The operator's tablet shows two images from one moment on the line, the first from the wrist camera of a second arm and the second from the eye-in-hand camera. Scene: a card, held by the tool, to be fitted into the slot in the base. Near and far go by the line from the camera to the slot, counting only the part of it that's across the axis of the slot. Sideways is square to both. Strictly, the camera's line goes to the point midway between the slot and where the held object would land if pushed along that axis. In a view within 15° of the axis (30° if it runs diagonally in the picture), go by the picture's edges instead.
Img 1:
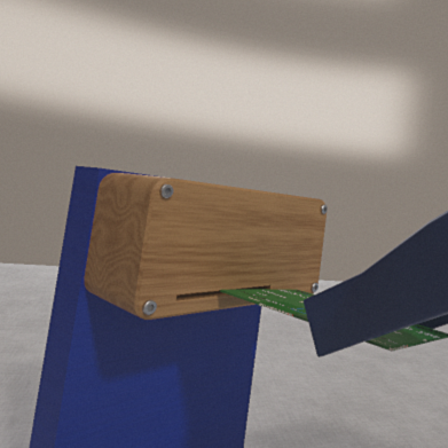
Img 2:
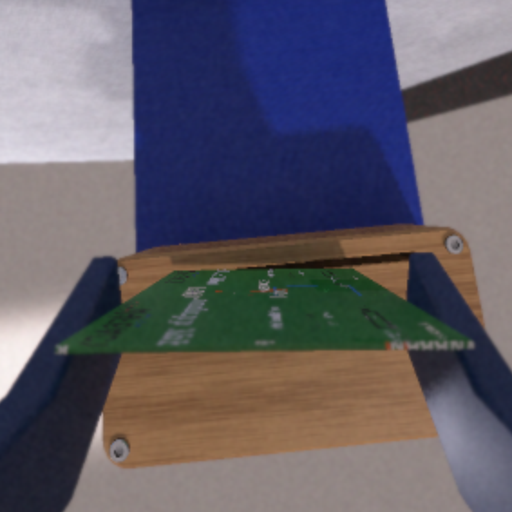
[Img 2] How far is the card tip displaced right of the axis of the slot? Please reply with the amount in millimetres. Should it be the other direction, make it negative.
-19.2

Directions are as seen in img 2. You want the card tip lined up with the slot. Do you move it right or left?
right

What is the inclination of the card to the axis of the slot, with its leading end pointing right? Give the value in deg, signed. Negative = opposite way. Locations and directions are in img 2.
0

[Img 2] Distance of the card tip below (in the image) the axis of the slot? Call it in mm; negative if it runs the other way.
1.7

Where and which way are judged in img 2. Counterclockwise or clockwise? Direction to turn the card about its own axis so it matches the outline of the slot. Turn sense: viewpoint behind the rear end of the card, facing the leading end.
counterclockwise

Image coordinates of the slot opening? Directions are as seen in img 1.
(229, 292)

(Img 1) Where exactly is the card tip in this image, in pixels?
(262, 290)

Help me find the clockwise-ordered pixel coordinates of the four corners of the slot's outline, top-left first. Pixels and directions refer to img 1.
(177, 295), (271, 285), (270, 290), (176, 301)

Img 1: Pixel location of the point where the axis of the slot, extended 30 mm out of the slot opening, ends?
(275, 308)

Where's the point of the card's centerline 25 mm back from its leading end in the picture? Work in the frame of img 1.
(300, 302)

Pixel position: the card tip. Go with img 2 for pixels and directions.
(263, 270)

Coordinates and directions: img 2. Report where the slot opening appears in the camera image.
(326, 264)

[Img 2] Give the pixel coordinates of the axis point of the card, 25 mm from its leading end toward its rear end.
(263, 282)

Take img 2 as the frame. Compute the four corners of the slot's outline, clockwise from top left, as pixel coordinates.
(236, 268), (414, 251), (415, 259), (236, 276)

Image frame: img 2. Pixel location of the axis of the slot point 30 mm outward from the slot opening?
(341, 276)

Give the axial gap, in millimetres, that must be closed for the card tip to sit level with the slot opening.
2.3 mm

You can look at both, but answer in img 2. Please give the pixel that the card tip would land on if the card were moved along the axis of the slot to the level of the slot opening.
(263, 269)

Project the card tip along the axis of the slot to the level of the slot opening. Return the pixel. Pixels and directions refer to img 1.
(259, 289)
